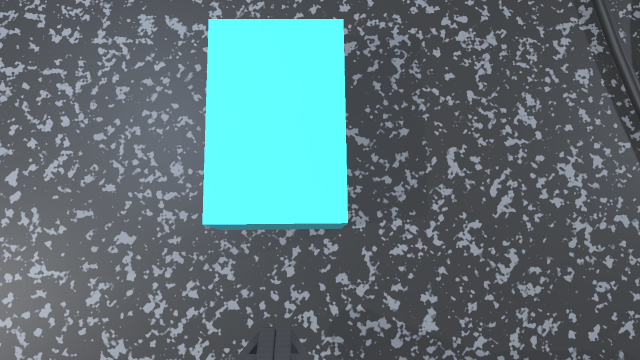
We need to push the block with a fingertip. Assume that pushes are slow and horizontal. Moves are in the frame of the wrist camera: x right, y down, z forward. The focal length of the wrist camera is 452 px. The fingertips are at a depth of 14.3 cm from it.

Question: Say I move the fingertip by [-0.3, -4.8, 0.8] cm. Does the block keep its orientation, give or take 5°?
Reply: Yes

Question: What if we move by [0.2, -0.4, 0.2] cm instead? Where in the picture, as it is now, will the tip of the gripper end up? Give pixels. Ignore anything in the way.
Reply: [282, 324]
